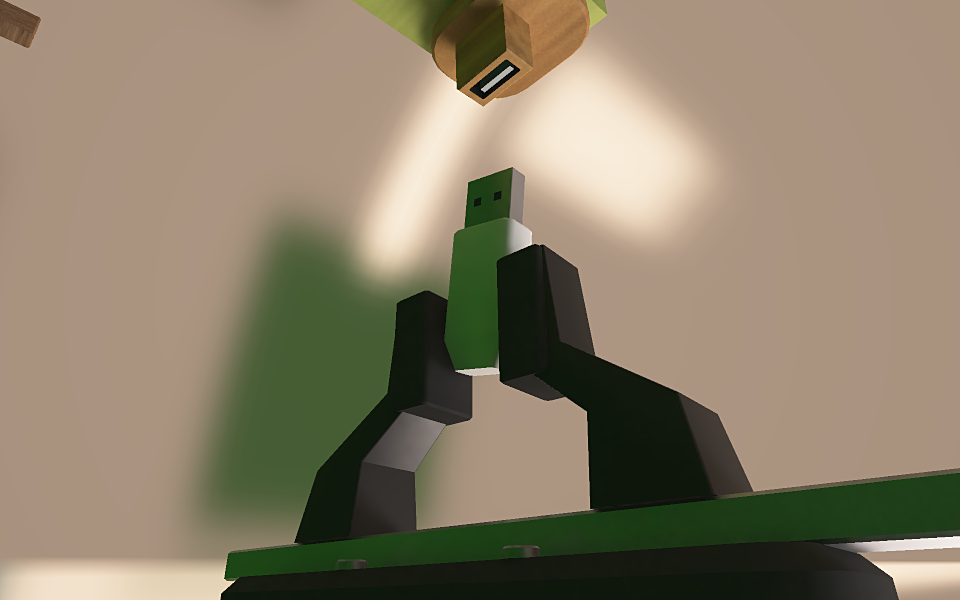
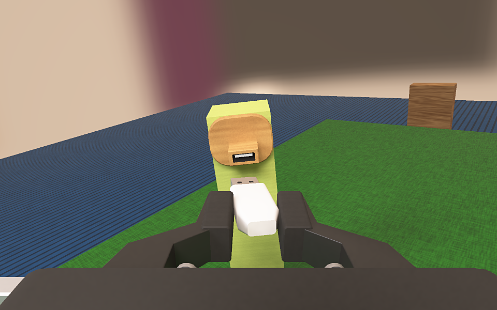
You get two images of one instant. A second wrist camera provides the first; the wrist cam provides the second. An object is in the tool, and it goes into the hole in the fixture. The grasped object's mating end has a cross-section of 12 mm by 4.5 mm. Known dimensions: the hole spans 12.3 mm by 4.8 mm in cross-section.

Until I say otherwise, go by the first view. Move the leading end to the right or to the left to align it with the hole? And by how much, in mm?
Right, 0.9 mm
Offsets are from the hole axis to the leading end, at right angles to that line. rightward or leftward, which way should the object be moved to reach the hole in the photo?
rightward
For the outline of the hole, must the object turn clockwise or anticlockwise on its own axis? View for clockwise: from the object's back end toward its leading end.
Anticlockwise
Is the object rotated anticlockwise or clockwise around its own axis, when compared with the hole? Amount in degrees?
Clockwise, 6 deg
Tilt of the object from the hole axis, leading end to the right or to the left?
Right
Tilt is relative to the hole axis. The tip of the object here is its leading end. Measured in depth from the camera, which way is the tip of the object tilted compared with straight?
Toward the camera
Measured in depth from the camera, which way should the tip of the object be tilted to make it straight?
Away from the camera
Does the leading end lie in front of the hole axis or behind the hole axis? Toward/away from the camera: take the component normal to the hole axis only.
In front
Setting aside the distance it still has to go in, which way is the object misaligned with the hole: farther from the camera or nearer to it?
Nearer
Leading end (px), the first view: [496, 178]
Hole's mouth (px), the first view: [494, 80]
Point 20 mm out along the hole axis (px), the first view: [498, 149]
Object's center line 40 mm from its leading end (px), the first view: [482, 367]
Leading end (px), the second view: [243, 181]
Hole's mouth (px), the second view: [243, 157]
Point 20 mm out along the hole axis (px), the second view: [243, 172]
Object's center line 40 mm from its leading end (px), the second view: [261, 226]
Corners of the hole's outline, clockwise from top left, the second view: [232, 154], [254, 152], [255, 160], [233, 162]
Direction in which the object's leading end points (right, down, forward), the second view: [-0.17, -0.32, 0.93]
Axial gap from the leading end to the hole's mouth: 28.1 mm
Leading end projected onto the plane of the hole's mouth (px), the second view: [244, 159]
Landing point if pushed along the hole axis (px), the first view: [490, 77]
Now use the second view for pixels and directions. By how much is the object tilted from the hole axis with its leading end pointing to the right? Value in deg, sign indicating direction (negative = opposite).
-10
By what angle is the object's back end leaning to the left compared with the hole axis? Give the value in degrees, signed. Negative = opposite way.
-10
